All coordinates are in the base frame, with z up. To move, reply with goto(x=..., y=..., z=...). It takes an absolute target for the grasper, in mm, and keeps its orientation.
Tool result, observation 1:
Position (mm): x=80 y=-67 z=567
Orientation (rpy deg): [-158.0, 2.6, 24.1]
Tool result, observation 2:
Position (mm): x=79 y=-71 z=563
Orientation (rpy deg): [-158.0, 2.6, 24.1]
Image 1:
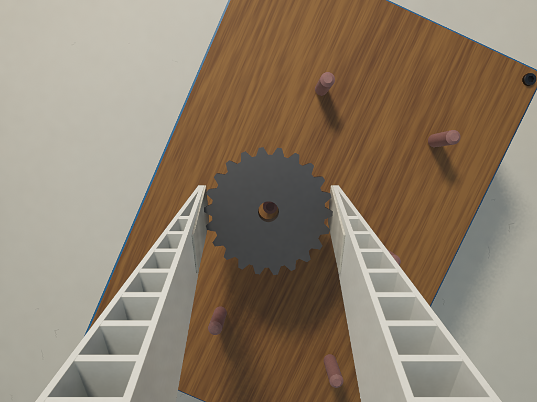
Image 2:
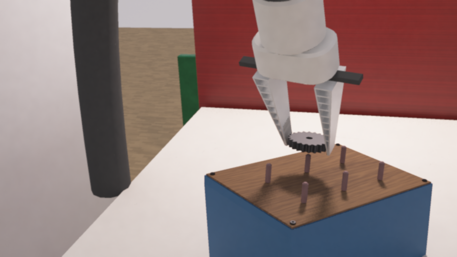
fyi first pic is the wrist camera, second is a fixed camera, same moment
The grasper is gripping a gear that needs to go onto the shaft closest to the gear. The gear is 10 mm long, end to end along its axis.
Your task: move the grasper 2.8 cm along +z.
goto(x=79, y=-71, z=591)
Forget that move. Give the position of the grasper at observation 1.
x=80 y=-67 z=567
